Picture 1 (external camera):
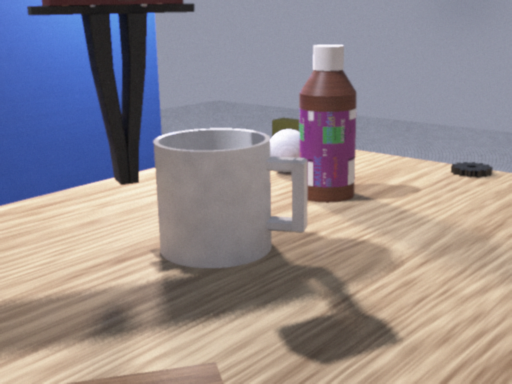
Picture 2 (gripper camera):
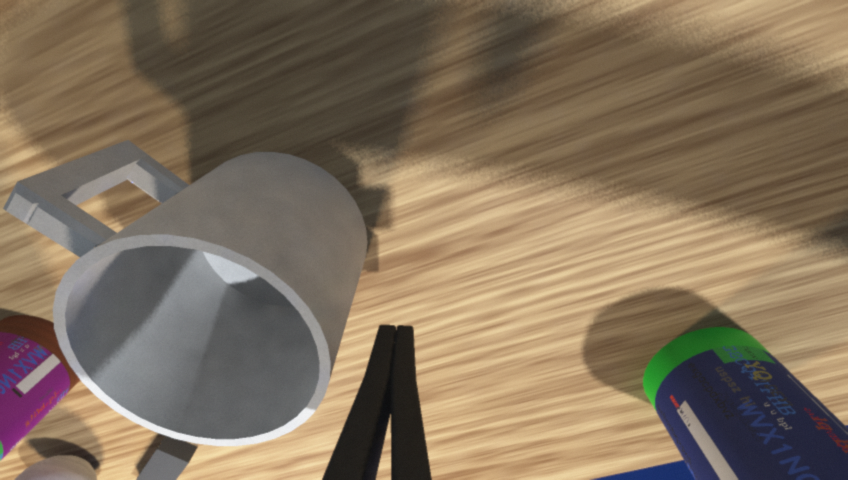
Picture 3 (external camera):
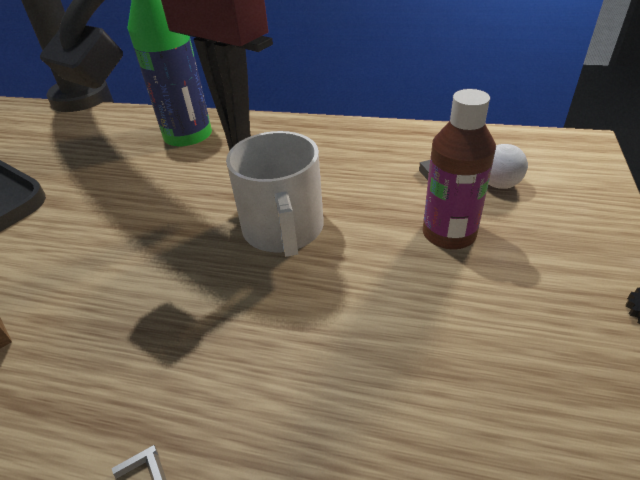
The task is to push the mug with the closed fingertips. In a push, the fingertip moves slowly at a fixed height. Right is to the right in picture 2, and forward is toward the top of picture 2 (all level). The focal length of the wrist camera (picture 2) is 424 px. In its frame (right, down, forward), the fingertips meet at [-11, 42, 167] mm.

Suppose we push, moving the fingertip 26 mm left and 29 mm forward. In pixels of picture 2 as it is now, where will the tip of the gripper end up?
[323, 283]

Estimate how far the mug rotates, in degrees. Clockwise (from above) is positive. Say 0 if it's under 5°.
-17

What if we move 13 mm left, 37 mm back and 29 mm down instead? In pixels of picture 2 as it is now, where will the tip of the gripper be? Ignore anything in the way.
[375, 364]

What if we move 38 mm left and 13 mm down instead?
[309, 324]

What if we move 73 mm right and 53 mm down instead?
[549, 276]

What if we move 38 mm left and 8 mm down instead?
[305, 331]

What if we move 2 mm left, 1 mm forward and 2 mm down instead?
[390, 339]

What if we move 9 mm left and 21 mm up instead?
[365, 386]
